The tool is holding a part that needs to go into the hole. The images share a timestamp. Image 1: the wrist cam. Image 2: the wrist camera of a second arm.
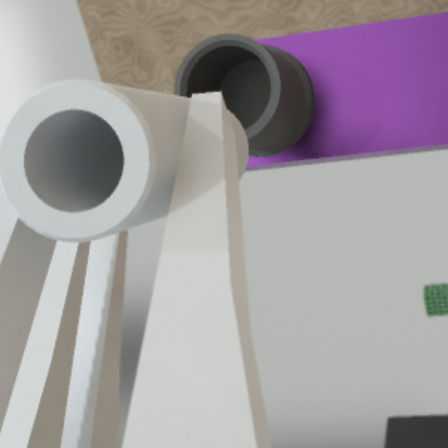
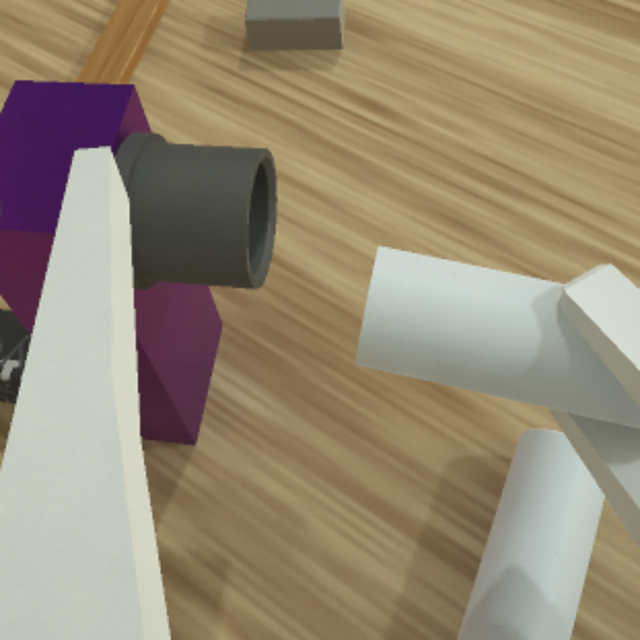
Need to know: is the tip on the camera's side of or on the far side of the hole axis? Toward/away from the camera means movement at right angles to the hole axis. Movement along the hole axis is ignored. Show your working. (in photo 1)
Photo 1: tip at (198, 151), hole at (226, 88)
Photo 2: tip at (367, 304), hole at (262, 218)
Let g be the gap along the axis, d the offset away from photo 1's camera, and s the offset downward in photo 1
s ≈ 16.4 mm
In photo 1 it looks 1.1 mm out along the axis: 0.38 g + 0.92 d - 0.1 s = 1.1
In photo 2 it looks 21.3 mm out along the axis: 0.98 g - 0.13 d - 0.17 s = 21.3
Solving: g = 23.7 mm, d = -6.8 mm
Final answer: Camera's side

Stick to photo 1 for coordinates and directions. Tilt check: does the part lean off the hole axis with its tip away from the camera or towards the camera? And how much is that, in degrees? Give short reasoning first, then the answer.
Tip at (198, 151)
50 mm back along its center line: (110, 158)
If it were straight, that would be at (73, 136)
The difference has a component of 39.3 px towards the camera
At about 5.67 px/mm, that's 39.3 / 5.67 = 6.9 mm
Its tail end leans asin(6.9 / 50) = 8° that way, so its tip points away from the camera
Final answer: Away, 8 deg

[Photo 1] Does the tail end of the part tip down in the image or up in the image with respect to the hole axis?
Down
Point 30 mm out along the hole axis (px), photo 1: (177, 71)
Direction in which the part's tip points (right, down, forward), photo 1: [0.08, 0.03, 1.00]
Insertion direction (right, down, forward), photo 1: [0.20, 0.10, 0.98]
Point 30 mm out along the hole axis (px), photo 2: (406, 228)
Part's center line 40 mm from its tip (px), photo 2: (576, 350)
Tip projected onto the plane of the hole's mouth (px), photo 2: (248, 294)
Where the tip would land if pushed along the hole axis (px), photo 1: (234, 155)

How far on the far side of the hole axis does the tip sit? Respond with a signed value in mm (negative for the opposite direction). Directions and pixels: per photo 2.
-8.4

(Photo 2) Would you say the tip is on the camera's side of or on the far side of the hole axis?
Camera's side
